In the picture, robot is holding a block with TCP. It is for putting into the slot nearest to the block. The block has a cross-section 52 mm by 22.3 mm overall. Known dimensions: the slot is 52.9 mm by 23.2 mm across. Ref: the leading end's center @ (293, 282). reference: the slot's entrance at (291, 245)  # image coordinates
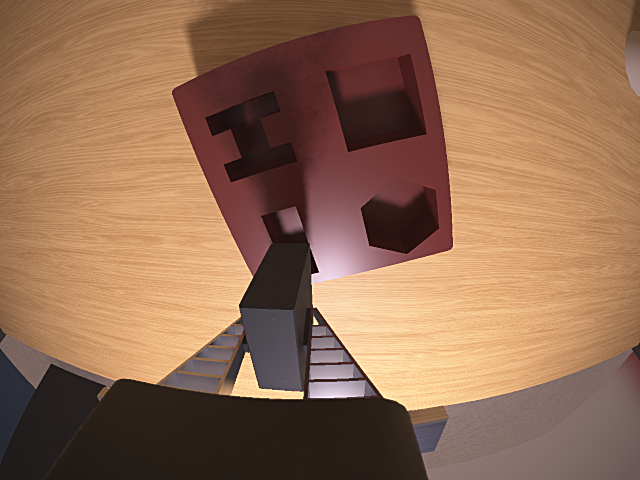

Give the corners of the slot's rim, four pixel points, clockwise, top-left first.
(260, 215), (295, 206), (319, 272), (288, 279)

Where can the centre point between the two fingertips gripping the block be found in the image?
(284, 312)

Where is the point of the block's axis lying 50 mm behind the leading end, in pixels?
(278, 337)

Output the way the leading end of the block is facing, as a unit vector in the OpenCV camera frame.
[0.06, -0.38, 0.92]

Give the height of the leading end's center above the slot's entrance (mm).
26 mm

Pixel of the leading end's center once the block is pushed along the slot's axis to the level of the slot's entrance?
(296, 258)

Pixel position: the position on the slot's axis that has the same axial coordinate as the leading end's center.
(287, 269)

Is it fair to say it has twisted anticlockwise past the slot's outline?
No

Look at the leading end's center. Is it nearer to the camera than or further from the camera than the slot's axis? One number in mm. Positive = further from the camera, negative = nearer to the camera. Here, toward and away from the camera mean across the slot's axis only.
10

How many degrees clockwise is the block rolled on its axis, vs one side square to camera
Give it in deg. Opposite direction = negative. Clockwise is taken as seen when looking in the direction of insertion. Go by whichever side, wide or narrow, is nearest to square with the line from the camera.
-17.2

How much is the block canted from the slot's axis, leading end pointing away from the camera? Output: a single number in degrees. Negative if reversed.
7.7

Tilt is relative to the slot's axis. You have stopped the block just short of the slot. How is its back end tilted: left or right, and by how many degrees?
Left, 4.8°

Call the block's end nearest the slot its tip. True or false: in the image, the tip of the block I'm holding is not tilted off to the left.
True

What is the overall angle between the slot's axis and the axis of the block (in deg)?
9.1°
